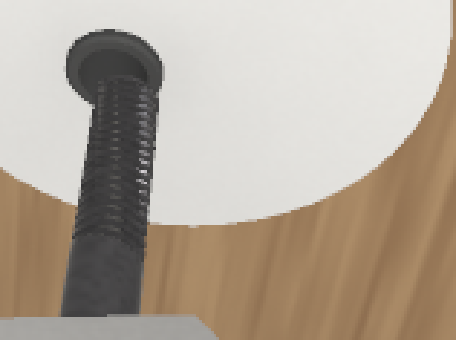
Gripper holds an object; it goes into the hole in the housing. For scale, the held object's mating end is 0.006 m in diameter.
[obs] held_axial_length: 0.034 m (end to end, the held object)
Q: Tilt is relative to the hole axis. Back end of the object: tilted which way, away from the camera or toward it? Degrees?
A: Away from the camera, 8°

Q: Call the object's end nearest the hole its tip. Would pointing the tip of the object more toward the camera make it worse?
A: Yes

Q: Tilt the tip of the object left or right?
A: Left

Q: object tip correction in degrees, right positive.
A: -2

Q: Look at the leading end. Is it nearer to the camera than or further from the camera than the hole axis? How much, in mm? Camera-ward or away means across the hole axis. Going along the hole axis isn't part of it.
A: Nearer, 0.6 mm

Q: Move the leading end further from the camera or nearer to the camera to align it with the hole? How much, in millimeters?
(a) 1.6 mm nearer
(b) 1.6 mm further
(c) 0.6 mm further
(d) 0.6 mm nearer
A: c

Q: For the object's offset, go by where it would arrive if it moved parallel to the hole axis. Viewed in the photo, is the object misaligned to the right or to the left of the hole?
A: Right

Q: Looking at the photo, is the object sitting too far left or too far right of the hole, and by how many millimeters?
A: Too far right, 1.5 mm

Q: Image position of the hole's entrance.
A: (112, 76)

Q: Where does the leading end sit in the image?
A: (127, 94)

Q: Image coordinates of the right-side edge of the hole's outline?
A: (148, 82)

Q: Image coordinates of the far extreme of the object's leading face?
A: (125, 115)

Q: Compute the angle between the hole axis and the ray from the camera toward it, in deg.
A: 39°

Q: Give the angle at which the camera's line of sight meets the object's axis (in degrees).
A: 48°

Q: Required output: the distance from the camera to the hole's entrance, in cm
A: 8.8 cm

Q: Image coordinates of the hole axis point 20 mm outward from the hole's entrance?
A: (96, 239)

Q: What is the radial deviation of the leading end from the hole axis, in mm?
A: 1.6 mm

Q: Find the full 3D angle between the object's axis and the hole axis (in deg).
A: 8°
